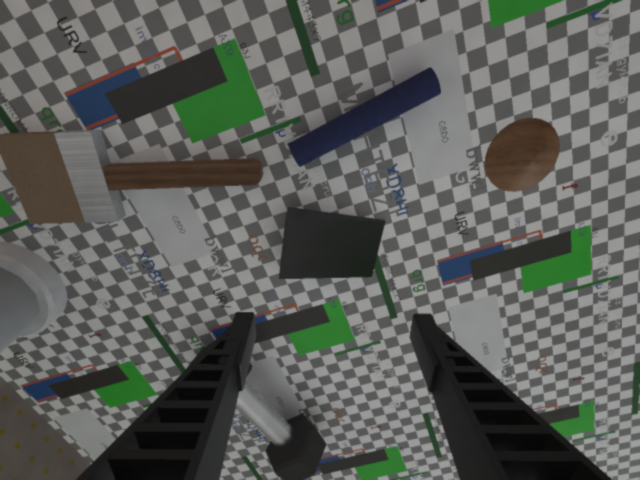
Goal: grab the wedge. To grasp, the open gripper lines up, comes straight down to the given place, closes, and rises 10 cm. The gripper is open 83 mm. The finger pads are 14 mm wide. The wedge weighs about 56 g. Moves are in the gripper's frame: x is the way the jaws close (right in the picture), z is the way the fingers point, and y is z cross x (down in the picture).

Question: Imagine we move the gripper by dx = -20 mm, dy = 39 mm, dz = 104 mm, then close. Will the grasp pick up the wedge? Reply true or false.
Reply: false

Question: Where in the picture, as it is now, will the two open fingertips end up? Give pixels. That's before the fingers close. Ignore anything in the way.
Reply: (254, 282) and (351, 283)

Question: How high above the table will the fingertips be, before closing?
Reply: 16 mm

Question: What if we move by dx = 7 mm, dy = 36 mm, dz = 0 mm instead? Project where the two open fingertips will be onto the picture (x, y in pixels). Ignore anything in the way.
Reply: (271, 374) and (414, 375)

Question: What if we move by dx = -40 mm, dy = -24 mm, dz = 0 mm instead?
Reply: (172, 284) and (338, 286)

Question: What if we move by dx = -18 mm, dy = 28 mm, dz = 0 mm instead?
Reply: (227, 363) and (373, 364)

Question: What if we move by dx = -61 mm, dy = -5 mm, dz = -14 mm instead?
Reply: (125, 333) and (296, 334)
